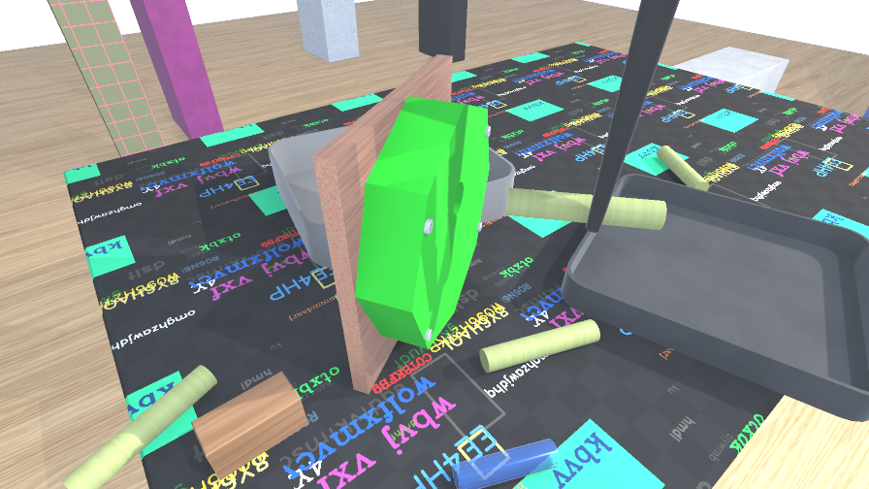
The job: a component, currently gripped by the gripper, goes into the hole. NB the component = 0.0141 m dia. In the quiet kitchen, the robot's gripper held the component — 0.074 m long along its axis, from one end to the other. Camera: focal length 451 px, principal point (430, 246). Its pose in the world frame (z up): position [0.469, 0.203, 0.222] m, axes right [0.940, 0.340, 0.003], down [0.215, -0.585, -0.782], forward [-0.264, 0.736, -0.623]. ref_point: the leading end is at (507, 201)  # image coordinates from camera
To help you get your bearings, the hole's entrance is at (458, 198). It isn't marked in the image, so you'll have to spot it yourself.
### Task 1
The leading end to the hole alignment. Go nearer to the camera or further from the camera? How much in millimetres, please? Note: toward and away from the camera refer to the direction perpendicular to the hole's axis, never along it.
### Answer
Unclear from this view: probably between 8.0 mm nearer and 2.0 mm further. A closer look or another angle would help.
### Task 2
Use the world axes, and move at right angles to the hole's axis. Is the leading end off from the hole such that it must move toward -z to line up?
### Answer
Yes
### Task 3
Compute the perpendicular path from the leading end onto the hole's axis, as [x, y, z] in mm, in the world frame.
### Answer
[0.0, -3.3, -1.6]
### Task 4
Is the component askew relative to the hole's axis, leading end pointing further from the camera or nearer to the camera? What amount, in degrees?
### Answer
Nearer, 7°
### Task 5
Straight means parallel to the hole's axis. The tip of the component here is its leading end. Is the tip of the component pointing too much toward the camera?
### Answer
Yes
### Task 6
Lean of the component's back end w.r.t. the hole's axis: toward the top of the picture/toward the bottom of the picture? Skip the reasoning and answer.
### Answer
Up
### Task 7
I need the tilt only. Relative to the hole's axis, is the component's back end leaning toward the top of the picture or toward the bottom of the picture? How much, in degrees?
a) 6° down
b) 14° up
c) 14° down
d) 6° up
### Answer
d
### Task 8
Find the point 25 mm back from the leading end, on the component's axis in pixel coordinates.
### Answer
(557, 206)
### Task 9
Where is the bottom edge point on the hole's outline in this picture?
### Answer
(455, 214)
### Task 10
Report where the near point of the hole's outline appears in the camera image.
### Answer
(454, 197)
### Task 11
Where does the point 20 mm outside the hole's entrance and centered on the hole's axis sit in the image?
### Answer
(496, 205)
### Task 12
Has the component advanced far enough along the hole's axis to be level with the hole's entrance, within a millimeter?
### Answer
No
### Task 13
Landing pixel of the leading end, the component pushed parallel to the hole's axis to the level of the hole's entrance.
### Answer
(460, 192)
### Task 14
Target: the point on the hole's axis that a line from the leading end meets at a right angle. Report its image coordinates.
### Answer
(505, 207)
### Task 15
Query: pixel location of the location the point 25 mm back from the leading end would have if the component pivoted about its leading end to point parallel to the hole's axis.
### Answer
(557, 211)
